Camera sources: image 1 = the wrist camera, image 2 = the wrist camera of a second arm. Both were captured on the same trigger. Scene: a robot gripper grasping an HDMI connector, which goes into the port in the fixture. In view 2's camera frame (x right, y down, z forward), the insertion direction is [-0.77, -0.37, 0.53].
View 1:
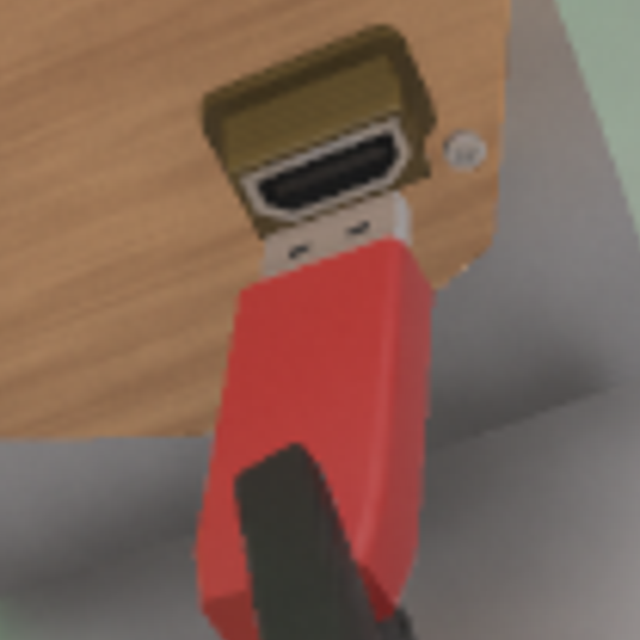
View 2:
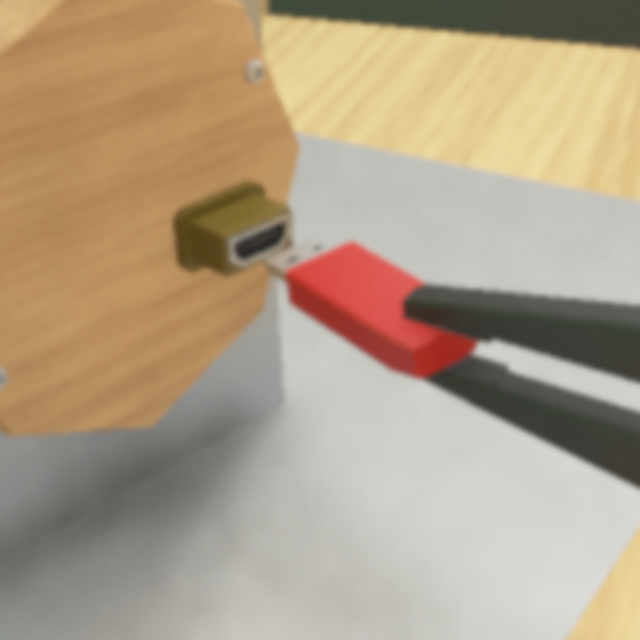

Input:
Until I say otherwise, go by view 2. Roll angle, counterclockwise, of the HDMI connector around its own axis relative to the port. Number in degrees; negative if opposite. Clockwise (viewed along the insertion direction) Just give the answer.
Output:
6
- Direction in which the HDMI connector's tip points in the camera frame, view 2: [-0.63, -0.45, 0.63]
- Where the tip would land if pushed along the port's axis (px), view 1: (331, 175)
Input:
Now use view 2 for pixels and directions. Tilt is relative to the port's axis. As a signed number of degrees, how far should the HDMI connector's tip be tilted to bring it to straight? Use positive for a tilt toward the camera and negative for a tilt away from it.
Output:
+9°
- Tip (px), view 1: (342, 229)
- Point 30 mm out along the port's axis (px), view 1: (365, 365)
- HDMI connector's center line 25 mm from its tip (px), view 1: (322, 412)
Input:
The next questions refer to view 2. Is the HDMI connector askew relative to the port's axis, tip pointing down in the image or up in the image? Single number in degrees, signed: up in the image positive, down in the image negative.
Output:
6
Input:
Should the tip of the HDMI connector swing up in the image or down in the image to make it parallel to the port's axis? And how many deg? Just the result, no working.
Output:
Down, 6°
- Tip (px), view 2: (294, 255)
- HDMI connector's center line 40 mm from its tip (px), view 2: (421, 334)
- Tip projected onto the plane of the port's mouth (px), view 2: (261, 241)
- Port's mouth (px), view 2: (260, 242)
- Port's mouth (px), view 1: (330, 175)
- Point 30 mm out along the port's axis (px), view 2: (371, 287)
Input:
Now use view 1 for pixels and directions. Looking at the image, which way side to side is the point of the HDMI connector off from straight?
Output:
Right
